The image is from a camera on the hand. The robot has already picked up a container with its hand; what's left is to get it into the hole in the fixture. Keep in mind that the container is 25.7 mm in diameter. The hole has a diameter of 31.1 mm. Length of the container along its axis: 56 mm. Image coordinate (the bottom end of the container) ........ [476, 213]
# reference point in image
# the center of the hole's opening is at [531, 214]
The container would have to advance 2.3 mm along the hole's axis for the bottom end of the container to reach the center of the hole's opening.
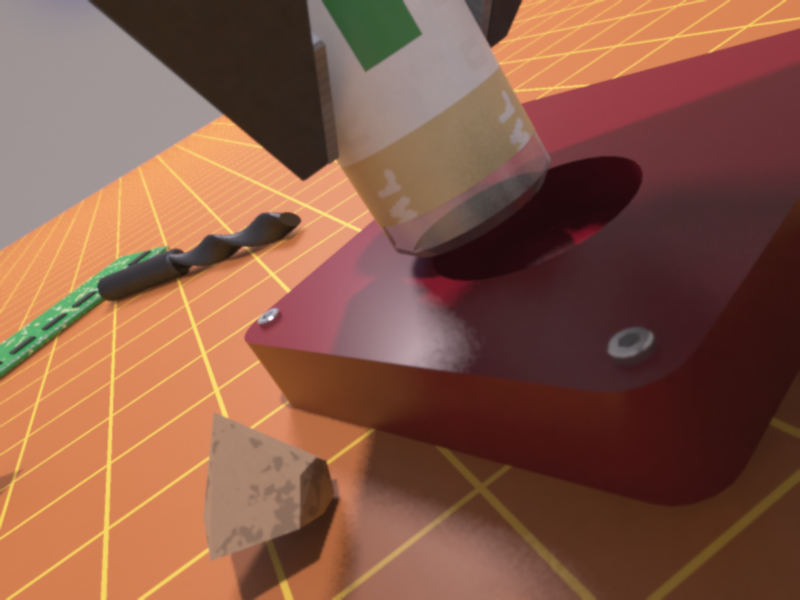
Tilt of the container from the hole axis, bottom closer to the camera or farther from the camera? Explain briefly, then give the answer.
If it were straight, the container would be seen about 71° from end-on
It's seen about 75° from end-on
Its back end leans 75 - 71 = 4° farther from the camera, so its bottom points closer to the camera
Answer: Closer
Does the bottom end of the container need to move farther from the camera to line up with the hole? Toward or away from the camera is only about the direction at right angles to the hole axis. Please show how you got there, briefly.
Bottom at [476, 213], hole at [531, 214]
Gap along the axis ≈ 2.3 mm
Pushed straight in, it lands at [483, 226]
Its miss has a component of 11.1 px farther from the camera
Scale that way ≈ 2.51 px/mm
Offset = 11.1 / 2.51 = 4.4 mm
Answer: No
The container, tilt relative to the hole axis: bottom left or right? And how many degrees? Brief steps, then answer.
Bottom at [476, 213]
30 mm back along its center line: [364, 27]
If it were straight, that would be at [377, 19]
The difference has a component of 15.9 px left
At about 7.68 px/mm, that's 15.9 / 7.68 = 2.1 mm
Its back end leans asin(2.1 / 30) = 4° that way, so its bottom points right
Answer: 4 degrees right
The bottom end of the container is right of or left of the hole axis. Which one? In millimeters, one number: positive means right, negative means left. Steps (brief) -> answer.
Bottom at [476, 213], hole at [531, 214]
Gap along the axis ≈ 2.3 mm
Pushed straight in, it lands at [483, 226]
Its miss has a component of 48.5 px left
Scale that way ≈ 7.09 px/mm
Offset = 48.5 / 7.09 = 6.8 mm
Answer: -6.8
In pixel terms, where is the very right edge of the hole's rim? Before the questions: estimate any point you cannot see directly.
[636, 162]
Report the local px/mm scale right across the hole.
7.3
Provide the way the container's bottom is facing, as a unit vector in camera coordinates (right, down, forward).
[0.53, 0.79, 0.29]
